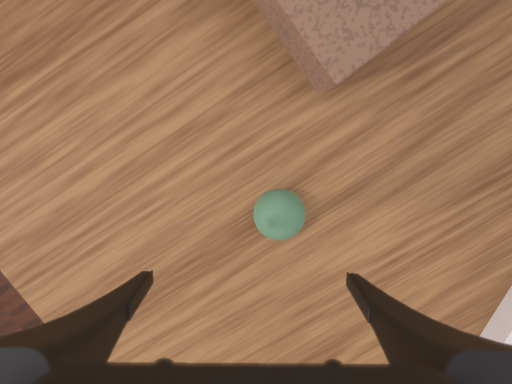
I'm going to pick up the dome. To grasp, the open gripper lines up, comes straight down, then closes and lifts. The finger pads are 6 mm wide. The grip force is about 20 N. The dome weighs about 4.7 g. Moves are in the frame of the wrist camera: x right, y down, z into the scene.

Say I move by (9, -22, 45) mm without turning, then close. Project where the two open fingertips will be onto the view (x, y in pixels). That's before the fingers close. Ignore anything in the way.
(191, 218) and (340, 220)

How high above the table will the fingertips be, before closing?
11 mm

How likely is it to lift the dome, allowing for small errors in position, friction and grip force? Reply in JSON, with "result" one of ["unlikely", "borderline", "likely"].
{"result": "unlikely"}

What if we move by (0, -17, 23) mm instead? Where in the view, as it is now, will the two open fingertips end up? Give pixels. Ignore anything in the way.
(166, 231) and (334, 233)

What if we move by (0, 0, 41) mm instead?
(174, 258) and (327, 260)
